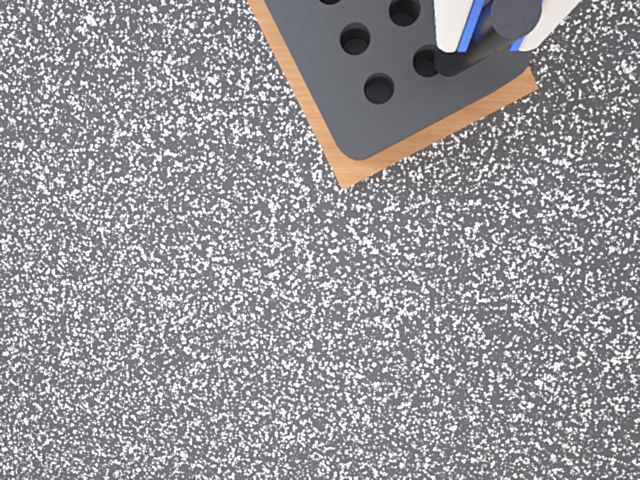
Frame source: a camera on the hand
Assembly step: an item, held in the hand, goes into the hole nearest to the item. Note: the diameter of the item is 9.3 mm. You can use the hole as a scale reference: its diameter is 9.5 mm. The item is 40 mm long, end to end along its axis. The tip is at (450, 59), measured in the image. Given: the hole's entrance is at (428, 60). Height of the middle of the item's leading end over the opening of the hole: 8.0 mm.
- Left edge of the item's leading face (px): (433, 59)
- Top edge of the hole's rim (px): (429, 44)
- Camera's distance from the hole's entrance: 13.4 cm
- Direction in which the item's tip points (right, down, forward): [0.03, -0.23, 0.97]
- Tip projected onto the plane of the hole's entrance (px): (444, 67)
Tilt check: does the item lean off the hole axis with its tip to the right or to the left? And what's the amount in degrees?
Left, 5°
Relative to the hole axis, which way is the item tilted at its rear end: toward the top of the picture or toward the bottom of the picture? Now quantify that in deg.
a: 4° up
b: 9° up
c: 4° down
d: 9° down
c
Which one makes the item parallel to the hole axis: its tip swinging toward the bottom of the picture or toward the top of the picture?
Down
